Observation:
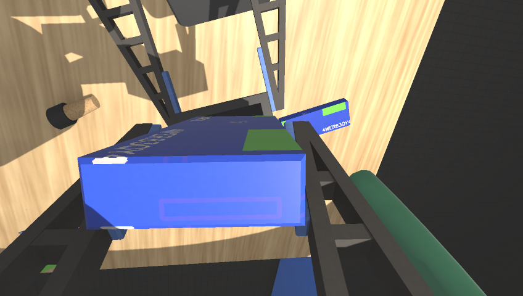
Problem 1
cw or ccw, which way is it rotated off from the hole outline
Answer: cw

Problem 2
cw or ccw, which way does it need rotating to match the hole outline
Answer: ccw

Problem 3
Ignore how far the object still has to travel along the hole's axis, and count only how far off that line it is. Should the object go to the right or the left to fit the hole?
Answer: It should go to the left.

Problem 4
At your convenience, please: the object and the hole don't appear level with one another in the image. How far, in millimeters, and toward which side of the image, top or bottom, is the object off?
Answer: Toward the top, 1.5 mm

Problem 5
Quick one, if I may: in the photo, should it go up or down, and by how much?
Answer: Down, 1.5 mm
